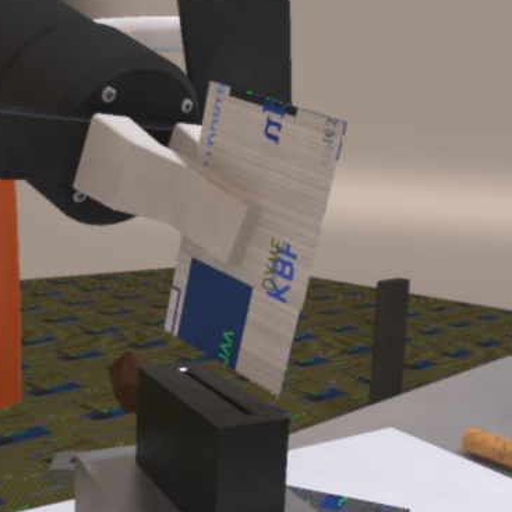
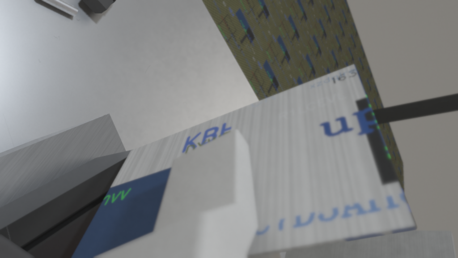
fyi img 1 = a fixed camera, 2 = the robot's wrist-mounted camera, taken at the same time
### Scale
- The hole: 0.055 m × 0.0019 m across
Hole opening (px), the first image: (214, 389)
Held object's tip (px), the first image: (219, 361)
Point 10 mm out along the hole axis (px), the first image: (215, 360)
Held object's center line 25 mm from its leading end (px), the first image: (234, 291)
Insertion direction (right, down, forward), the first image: [-0.06, 0.99, 0.16]
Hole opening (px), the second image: (83, 211)
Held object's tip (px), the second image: (100, 206)
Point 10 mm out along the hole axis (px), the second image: (99, 211)
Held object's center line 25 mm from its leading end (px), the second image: (160, 188)
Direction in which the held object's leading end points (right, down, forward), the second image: [-0.86, 0.31, 0.41]
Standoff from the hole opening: 10 mm
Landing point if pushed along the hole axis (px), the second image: (84, 207)
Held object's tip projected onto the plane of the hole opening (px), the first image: (218, 390)

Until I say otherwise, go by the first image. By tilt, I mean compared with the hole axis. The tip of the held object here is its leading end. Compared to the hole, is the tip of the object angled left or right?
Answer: Left.

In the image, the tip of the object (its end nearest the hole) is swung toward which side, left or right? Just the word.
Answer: left

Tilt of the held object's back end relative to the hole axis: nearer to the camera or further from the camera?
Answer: Nearer

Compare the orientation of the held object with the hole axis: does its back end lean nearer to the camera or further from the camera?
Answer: Nearer

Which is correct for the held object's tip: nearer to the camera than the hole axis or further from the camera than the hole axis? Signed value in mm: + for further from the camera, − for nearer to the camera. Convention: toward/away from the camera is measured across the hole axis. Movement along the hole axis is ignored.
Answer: -1

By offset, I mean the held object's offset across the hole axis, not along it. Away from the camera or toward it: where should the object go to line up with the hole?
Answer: Away from it

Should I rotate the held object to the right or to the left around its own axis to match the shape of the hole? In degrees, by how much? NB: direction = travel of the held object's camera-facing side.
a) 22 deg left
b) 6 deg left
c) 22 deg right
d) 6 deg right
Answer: a

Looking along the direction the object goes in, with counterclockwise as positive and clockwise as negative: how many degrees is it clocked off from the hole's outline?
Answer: 22°

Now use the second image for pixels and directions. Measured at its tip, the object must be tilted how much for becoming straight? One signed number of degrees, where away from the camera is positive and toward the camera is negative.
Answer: +9°

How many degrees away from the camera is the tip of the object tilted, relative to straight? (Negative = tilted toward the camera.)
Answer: -9°
